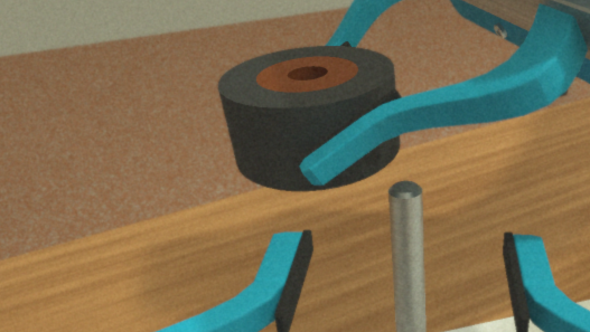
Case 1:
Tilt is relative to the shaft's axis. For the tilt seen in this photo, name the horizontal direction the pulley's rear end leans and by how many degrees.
Left, 2°
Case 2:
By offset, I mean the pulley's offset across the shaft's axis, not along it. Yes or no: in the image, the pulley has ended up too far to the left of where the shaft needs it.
Yes
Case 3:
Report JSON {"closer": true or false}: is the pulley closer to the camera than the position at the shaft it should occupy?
{"closer": false}
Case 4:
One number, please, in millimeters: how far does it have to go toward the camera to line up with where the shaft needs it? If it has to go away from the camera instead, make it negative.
+19 mm
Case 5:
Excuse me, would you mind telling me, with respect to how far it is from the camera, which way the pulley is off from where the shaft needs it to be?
Too far from the camera
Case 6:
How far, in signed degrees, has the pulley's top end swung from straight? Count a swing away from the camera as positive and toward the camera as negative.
-2°
